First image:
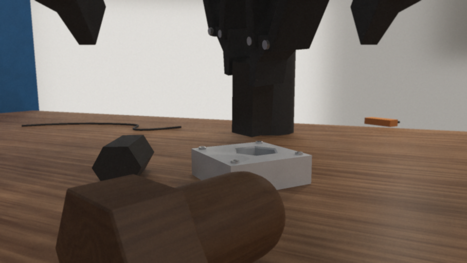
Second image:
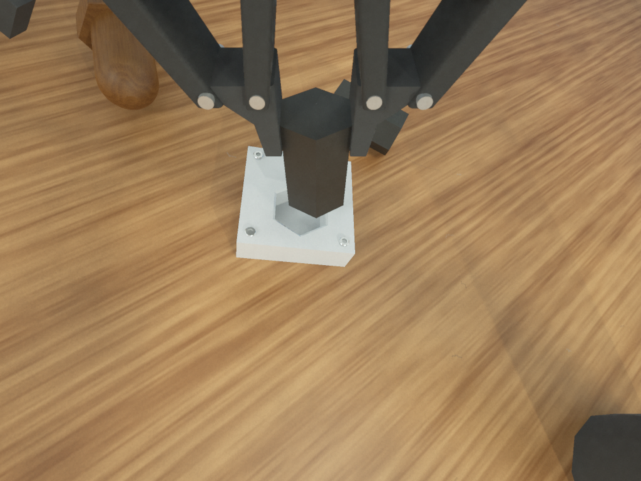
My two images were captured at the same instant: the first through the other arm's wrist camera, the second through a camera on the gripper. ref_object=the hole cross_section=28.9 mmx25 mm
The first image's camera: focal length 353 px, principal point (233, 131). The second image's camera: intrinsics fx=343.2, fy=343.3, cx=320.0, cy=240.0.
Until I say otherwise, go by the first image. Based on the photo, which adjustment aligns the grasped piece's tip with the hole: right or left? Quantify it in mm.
right, 2.9 mm

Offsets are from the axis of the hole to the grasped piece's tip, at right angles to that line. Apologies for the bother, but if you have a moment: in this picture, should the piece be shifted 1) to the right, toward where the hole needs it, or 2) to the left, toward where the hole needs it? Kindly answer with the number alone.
1

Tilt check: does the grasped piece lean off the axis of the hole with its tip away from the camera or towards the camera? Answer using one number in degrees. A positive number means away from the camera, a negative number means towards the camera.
14

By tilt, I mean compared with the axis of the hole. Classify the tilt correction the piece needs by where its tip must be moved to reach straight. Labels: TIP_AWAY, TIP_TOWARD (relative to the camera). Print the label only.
TIP_TOWARD

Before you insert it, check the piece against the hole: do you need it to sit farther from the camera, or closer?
Closer
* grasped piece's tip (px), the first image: (251, 128)
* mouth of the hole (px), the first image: (255, 150)
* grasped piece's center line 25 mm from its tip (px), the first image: (252, 90)
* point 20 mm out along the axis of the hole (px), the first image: (255, 119)
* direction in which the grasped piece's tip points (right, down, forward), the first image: [-0.01, 0.93, 0.37]
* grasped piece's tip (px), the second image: (316, 193)
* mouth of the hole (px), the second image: (301, 208)
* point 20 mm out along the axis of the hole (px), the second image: (309, 185)
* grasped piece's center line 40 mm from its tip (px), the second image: (315, 121)
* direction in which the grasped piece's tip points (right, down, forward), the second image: [-0.01, 0.52, 0.85]
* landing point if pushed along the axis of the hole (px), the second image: (310, 208)
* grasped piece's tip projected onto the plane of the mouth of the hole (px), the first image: (251, 149)

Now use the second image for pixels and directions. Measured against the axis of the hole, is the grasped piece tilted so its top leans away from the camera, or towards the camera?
away

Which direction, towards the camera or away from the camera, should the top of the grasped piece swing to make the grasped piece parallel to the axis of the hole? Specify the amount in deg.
towards, 2 degrees
